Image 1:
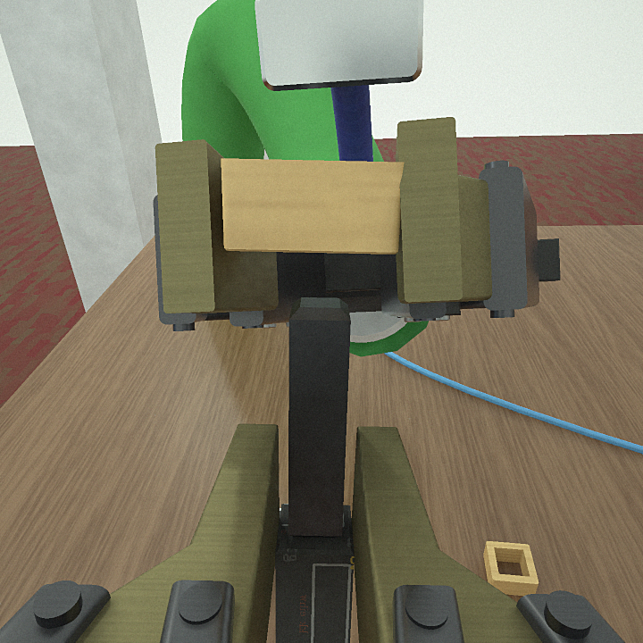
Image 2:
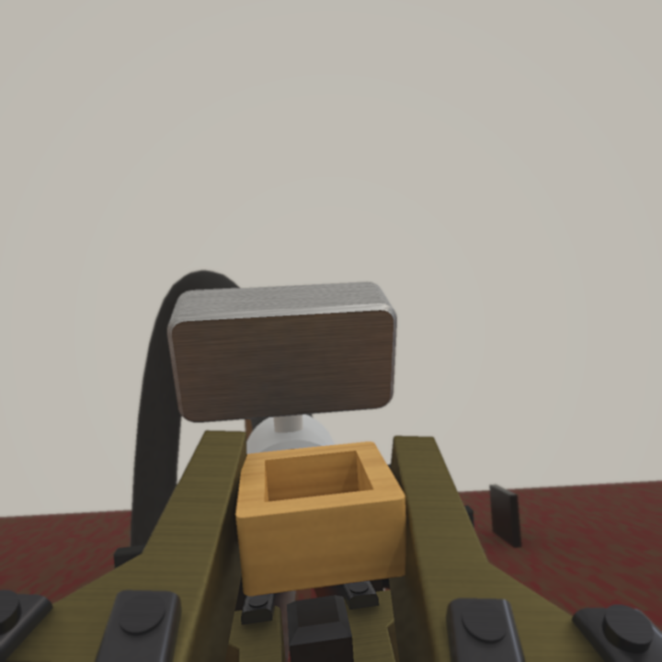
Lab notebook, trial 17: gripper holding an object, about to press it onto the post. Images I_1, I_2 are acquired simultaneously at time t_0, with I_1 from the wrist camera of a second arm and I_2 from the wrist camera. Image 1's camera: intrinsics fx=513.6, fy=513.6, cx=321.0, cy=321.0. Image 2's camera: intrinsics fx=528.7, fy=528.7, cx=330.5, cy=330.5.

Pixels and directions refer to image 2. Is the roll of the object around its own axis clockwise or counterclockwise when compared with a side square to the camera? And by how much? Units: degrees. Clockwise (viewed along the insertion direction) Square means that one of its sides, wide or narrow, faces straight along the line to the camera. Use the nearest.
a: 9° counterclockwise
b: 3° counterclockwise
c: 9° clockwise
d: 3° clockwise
b

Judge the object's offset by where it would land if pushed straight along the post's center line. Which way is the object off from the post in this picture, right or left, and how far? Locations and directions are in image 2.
Right, 1.3 mm

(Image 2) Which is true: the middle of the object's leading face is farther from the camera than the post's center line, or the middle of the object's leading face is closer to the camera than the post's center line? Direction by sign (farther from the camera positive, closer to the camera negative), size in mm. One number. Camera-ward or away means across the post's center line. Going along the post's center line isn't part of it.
2.1

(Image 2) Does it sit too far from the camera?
Yes.

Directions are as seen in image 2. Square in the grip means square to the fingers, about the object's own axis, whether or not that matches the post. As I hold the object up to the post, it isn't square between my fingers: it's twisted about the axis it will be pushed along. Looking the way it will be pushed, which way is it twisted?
Counterclockwise

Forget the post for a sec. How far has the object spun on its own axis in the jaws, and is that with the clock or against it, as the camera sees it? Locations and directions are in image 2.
6 degrees against the clock
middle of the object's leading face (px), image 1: (312, 240)
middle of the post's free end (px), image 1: (320, 302)
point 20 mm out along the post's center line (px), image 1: (323, 174)
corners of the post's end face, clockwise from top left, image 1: (301, 297), (339, 298), (340, 308), (299, 307)
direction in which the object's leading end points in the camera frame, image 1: [-0.02, 0.96, 0.29]
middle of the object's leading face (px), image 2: (319, 542)
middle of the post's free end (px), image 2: (317, 610)
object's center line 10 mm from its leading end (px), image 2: (315, 483)
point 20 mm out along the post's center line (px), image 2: (307, 491)
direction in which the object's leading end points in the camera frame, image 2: [0.06, 0.99, 0.15]
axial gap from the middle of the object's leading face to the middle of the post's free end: 10.2 mm
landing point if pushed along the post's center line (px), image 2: (324, 601)
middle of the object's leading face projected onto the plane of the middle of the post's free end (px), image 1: (311, 305)
